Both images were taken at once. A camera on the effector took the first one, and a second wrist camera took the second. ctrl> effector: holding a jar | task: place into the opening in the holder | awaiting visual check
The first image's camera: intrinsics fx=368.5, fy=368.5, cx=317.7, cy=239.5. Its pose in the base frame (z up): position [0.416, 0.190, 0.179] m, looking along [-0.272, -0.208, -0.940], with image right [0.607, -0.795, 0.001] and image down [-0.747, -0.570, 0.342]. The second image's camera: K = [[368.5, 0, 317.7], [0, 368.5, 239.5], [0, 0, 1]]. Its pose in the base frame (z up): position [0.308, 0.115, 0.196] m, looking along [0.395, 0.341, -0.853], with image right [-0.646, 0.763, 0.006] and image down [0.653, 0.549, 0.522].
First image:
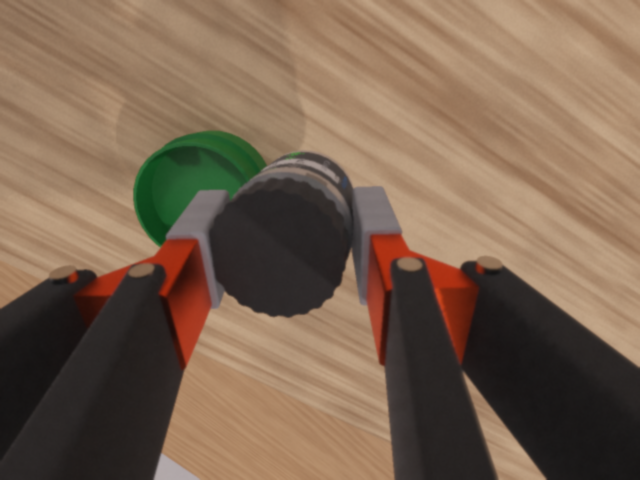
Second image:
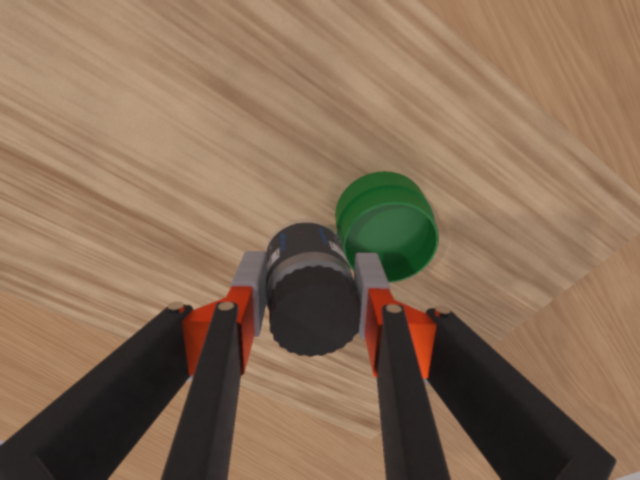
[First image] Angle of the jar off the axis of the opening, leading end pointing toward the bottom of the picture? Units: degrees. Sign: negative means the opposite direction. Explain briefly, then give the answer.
Leading end at (306, 198)
50 mm back along its center line: (277, 254)
If it were straight, that would be at (301, 247)
The difference has a component of 8.1 px toward the bottom of the picture
At about 3.75 px/mm, that's 8.1 / 3.75 = 2.2 mm
Its rear end leans asin(2.2 / 50) = 3° that way, so its leading end points toward the top of the picture
Answer: -3
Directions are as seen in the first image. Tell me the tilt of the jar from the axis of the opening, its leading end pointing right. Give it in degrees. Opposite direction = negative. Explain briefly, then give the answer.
Leading end at (306, 198)
50 mm back along its center line: (277, 254)
If it were straight, that would be at (301, 247)
The difference has a component of 24.5 px left
At about 4.04 px/mm, that's 24.5 / 4.04 = 6.1 mm
Its rear end leans asin(6.1 / 50) = 7° that way, so its leading end points right
Answer: 7
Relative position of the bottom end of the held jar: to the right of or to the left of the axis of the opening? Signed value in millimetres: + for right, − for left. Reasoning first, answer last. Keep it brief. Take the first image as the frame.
Leading end at (306, 198), opening at (195, 205)
Gap along the axis ≈ 2.2 mm
Pushed straight in, it lands at (307, 197)
Its miss has a component of 112.3 px right
Scale that way ≈ 2.63 px/mm
Offset = 112.3 / 2.63 = 42.7 mm
Answer: 42.7
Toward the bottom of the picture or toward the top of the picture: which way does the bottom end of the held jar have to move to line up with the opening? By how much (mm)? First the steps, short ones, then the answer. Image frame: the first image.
Leading end at (306, 198), opening at (195, 205)
Gap along the axis ≈ 2.2 mm
Pushed straight in, it lands at (307, 197)
Its miss has a component of 8.5 px toward the top of the picture
Scale that way ≈ 2.57 px/mm
Offset = 8.5 / 2.57 = 3.3 mm
Answer: 3.3 mm down
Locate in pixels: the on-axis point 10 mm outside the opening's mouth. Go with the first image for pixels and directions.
(186, 213)
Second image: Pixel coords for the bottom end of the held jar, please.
(303, 250)
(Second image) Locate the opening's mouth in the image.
(390, 245)
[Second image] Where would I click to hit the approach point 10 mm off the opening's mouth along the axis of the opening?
(394, 256)
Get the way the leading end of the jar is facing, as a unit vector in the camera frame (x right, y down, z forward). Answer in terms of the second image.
[-0.13, -0.49, 0.86]
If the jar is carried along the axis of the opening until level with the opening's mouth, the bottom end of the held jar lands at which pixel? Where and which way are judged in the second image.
(303, 247)
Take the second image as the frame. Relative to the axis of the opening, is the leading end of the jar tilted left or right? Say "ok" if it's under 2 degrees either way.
left
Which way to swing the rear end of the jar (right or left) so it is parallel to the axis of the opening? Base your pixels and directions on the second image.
left
